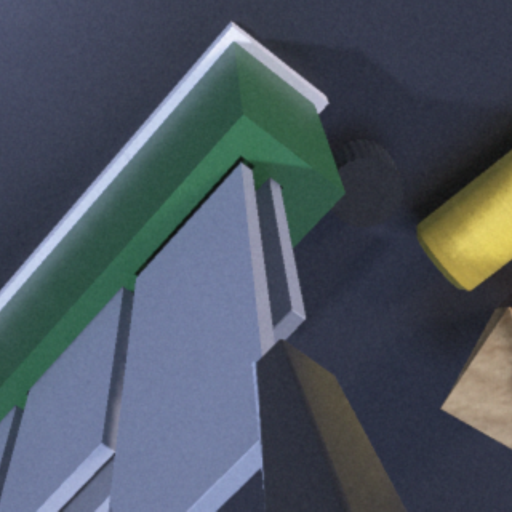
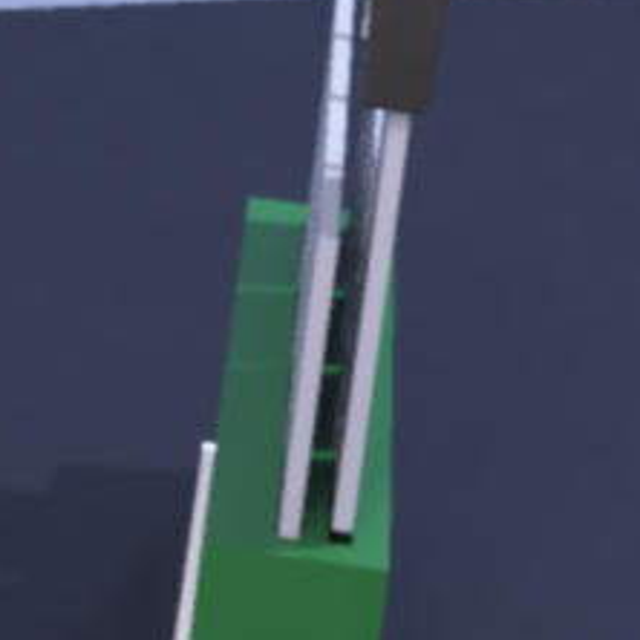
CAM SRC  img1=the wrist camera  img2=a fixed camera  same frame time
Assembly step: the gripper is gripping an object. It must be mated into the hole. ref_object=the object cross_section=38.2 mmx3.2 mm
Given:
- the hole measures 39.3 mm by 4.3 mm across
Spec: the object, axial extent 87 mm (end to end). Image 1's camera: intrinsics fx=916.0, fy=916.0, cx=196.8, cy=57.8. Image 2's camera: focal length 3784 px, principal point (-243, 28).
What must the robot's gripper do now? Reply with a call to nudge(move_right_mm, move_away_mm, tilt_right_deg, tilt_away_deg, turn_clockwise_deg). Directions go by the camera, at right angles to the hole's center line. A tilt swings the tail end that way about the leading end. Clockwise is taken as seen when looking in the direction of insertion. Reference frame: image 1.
nudge(0.1, 0.0, 0, 0, 0)
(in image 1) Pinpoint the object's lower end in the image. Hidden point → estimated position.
(192, 225)
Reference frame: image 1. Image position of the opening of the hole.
(193, 221)
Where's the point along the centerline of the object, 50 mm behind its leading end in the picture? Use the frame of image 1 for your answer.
(191, 360)
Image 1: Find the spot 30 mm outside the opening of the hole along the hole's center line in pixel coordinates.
(192, 292)
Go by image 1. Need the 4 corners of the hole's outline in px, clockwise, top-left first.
(240, 155), (255, 166), (148, 284), (133, 273)
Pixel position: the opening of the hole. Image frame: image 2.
(342, 500)
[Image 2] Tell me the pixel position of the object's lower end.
(344, 488)
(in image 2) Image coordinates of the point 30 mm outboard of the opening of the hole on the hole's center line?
(365, 334)
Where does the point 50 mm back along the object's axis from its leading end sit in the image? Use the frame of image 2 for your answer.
(382, 210)
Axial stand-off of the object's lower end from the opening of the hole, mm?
2 mm
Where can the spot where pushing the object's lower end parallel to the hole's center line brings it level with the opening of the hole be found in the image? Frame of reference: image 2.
(342, 500)
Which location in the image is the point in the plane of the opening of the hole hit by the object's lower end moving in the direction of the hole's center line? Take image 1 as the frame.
(192, 221)
